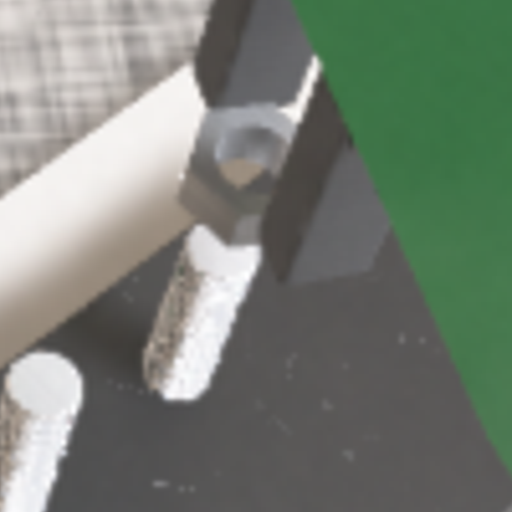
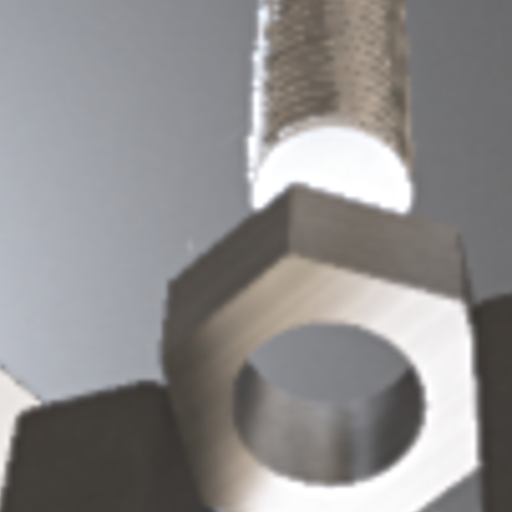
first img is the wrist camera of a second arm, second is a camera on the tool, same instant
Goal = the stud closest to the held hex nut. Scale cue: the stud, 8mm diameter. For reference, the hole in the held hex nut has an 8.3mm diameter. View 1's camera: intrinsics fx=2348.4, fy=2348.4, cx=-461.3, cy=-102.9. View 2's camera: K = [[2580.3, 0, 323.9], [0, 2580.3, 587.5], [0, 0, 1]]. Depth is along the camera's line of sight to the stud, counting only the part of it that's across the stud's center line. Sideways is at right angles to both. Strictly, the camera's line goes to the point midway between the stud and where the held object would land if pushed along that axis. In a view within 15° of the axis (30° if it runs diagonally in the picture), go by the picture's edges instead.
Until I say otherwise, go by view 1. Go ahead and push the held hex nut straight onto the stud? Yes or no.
Yes. It's lined up and straight, so push it straight on.
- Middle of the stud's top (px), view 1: [223, 248]
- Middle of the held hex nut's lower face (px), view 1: [244, 193]
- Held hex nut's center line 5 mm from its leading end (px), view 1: [253, 168]
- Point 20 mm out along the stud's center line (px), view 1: [261, 150]
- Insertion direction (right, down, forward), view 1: [0.03, 0.62, 0.78]
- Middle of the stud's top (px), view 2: [331, 196]
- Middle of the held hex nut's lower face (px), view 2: [331, 323]
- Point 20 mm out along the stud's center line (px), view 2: [331, 431]
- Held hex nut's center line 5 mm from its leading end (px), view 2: [329, 384]
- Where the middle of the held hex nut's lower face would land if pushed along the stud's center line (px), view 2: [331, 195]
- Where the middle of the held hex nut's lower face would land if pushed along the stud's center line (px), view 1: [222, 248]
